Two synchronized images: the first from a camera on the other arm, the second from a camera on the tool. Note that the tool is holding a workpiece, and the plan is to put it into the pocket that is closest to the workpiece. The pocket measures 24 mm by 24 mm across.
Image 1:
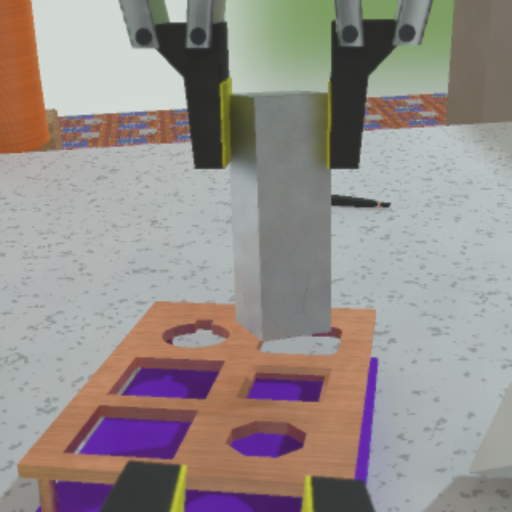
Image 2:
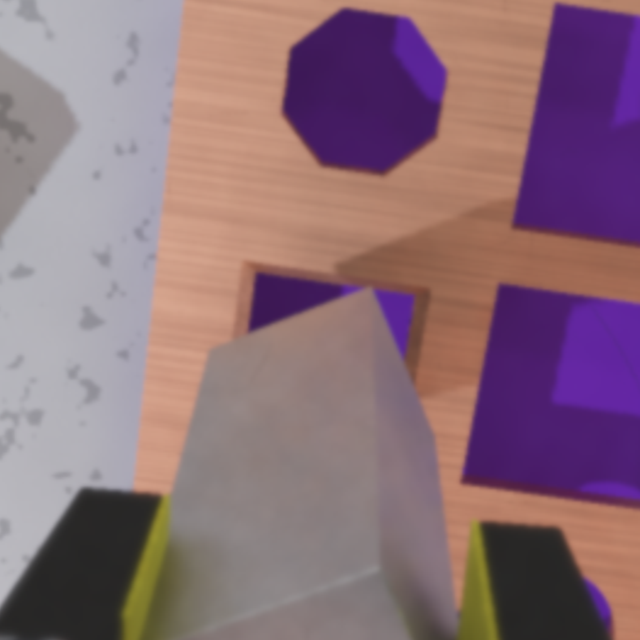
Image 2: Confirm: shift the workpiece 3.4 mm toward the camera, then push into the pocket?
No. That move goes the wrong way. Swing the workpiece's rear end 3° toward the camera, pivoting on its tip. Turn it 31° clockwise, as seen from its rear end. Move the workpiece 3.4 mm away from the camera. Then slide it straight in.
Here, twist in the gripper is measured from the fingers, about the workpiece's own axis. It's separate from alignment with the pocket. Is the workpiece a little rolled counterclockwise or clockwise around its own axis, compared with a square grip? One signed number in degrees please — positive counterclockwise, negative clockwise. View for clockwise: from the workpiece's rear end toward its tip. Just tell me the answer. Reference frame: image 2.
27
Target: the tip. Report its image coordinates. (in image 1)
(282, 326)
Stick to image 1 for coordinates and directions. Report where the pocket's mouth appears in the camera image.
(285, 382)
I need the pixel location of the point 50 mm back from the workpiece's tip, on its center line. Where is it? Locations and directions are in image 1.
(279, 166)
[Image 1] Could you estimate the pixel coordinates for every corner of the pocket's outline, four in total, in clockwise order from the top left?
(255, 367), (325, 370), (317, 399), (243, 395)
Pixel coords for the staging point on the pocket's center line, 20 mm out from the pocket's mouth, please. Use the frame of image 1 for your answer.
(285, 325)
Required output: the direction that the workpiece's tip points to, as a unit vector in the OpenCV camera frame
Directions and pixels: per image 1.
[0.03, 0.93, 0.36]
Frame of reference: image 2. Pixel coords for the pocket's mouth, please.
(323, 363)
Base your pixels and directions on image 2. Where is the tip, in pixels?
(323, 392)
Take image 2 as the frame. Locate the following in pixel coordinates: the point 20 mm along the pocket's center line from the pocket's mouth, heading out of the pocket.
(318, 412)
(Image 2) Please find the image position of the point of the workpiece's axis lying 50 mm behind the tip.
(312, 590)
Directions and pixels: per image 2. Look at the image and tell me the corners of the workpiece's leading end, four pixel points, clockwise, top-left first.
(209, 348), (371, 285), (434, 434), (278, 492)
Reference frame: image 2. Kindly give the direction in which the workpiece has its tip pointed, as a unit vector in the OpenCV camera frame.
[0.00, -0.38, 0.92]
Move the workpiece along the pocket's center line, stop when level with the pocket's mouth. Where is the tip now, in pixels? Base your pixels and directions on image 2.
(328, 342)
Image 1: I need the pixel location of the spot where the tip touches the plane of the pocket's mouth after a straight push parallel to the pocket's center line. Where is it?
(283, 386)
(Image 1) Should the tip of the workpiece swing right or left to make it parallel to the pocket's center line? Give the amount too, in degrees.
Left, 1°
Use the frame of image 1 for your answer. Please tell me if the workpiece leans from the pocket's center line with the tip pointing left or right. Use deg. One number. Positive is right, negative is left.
1
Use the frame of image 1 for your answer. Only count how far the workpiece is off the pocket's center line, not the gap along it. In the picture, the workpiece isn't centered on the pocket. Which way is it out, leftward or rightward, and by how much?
Leftward, 0.7 mm
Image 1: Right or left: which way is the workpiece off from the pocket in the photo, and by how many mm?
Left, 0.7 mm
